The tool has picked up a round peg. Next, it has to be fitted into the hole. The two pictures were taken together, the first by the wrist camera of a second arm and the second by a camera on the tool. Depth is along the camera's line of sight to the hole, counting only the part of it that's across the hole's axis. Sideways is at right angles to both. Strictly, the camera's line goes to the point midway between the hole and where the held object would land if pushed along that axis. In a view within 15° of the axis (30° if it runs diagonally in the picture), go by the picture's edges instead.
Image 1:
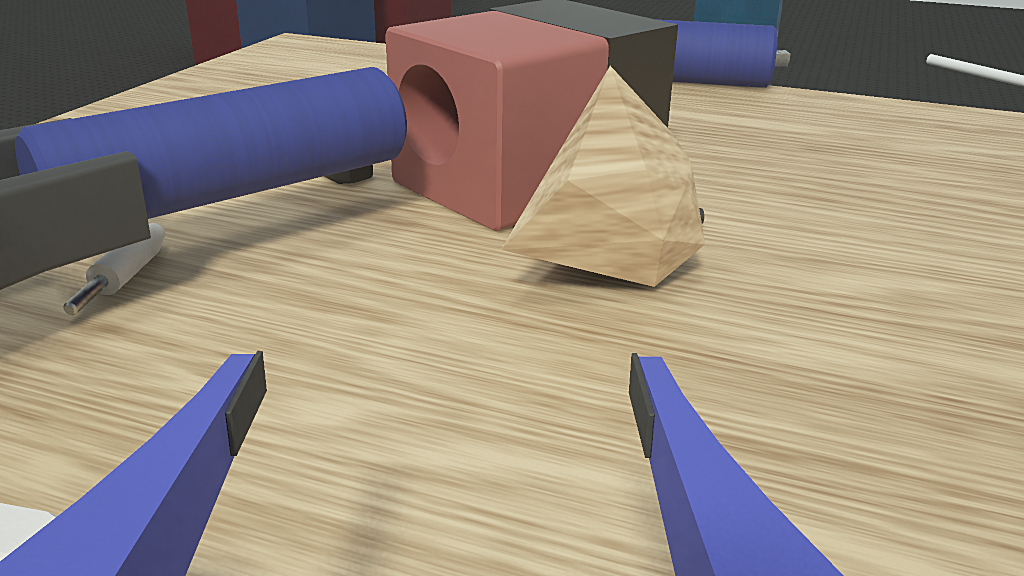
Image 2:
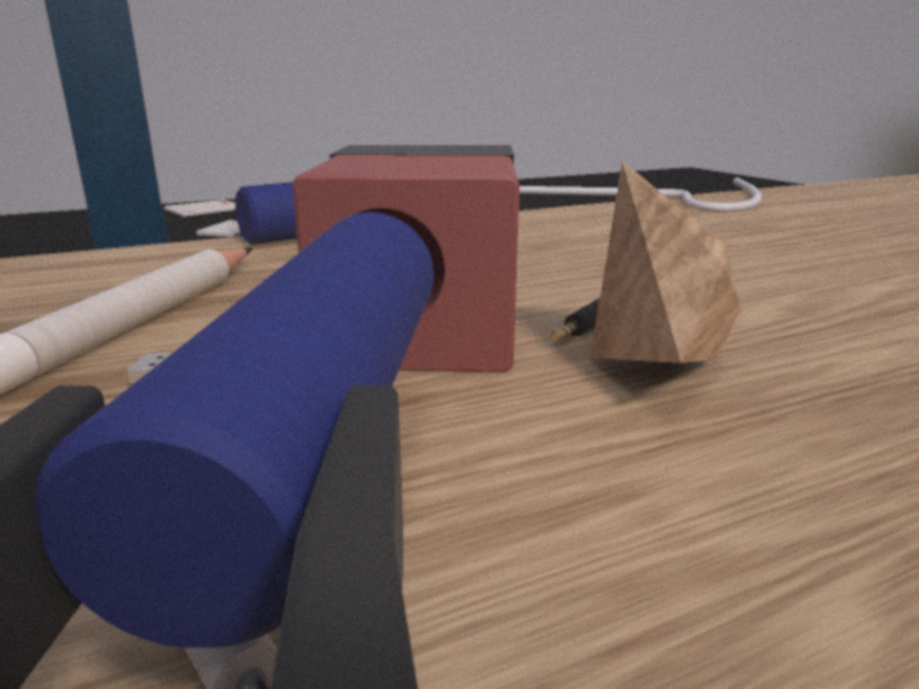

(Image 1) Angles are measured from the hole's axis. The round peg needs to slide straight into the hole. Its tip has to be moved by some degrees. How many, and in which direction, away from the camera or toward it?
2.4 degrees, away from the camera.

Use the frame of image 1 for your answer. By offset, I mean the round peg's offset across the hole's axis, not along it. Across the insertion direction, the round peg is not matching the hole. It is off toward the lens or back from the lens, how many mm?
Toward the lens, 1.9 mm.

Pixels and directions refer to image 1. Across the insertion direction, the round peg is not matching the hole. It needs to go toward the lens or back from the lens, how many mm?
Back from the lens, 1.9 mm.

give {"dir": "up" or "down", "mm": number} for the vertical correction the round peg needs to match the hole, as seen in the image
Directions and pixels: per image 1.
{"dir": "down", "mm": 3.9}

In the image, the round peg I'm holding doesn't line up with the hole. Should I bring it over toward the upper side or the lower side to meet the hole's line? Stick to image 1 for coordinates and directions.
lower
